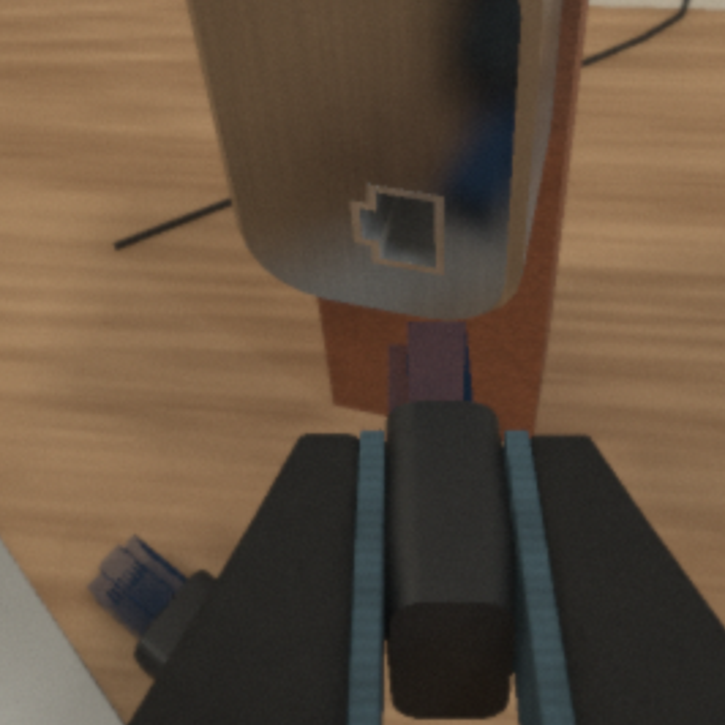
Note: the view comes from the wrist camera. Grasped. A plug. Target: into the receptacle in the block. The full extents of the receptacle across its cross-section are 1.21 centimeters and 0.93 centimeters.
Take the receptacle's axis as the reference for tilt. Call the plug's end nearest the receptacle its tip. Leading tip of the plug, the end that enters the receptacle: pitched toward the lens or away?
Away
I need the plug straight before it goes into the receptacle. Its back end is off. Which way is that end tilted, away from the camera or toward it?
Toward the camera.
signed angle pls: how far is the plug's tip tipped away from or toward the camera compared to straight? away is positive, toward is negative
+17°
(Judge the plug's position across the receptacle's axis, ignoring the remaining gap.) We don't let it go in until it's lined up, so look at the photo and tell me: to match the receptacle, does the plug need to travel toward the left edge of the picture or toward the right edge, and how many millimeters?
Toward the left edge, 8 mm
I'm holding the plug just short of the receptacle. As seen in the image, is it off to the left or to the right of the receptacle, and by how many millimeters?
To the right, 8 mm
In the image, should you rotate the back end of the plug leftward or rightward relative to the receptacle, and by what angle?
Leftward, 11°
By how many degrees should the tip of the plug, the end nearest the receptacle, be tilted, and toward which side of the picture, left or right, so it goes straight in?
11° to the right
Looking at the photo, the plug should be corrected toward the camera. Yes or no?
Yes
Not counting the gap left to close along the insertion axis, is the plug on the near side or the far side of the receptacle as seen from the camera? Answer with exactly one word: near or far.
far
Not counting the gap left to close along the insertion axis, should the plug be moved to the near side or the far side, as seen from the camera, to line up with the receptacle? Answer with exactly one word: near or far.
near
